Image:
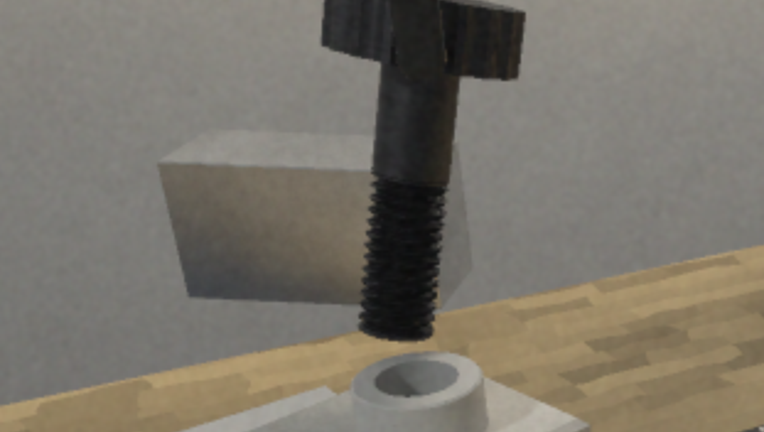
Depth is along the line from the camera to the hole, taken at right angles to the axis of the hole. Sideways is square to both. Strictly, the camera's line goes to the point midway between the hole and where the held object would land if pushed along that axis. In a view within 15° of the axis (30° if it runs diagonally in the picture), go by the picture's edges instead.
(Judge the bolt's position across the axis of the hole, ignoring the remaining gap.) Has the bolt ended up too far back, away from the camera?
Yes
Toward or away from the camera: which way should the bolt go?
Toward the camera
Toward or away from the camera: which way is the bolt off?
Away from the camera
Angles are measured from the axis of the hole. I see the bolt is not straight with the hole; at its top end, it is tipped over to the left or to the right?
It is tipped to the right.
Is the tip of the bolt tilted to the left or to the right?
The tip is tilted to the left.
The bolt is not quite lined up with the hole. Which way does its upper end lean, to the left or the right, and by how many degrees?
To the right, 13°
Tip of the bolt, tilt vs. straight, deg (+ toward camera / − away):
8°
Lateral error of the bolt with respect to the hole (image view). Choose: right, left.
Left
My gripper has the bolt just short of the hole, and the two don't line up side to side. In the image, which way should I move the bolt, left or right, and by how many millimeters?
Right, 2.1 mm
